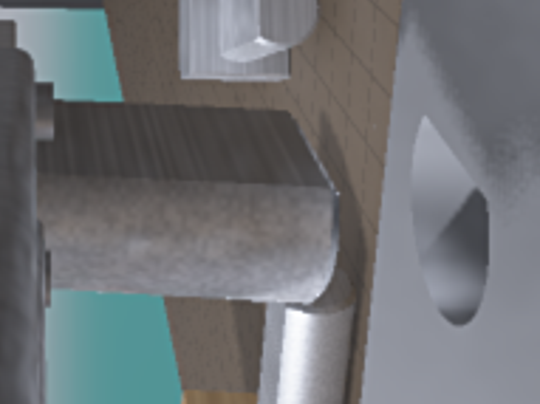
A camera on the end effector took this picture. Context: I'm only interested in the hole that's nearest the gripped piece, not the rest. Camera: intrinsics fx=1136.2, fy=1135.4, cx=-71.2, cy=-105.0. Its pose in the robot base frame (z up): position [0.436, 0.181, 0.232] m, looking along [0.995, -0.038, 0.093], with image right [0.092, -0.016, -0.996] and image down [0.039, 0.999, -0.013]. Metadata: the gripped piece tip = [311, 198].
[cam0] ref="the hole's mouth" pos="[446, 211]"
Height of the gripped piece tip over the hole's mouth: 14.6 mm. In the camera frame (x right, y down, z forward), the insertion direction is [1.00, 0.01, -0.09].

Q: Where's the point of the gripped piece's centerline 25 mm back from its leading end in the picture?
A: [97, 187]
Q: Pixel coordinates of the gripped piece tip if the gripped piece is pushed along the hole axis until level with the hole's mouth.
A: [440, 202]
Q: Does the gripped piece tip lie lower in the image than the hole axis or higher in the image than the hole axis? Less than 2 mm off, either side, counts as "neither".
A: neither
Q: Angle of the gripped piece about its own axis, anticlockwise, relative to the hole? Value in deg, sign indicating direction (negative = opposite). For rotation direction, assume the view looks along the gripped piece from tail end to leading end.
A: 0
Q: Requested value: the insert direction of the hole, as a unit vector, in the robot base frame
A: [0.00, 0.00, -1.00]
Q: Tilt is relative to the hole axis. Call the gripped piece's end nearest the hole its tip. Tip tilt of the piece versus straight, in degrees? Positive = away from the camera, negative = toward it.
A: +3°
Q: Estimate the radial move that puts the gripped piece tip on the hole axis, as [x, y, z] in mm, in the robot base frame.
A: [-2.0, 0.5, 0.0]
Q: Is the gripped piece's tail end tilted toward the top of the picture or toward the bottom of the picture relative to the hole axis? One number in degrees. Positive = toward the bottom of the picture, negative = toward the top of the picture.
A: -1
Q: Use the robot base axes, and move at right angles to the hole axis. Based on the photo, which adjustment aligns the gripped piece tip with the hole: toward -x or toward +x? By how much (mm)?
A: -x, 2.0 mm
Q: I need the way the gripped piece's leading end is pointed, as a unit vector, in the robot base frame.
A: [0.04, 0.02, -1.00]
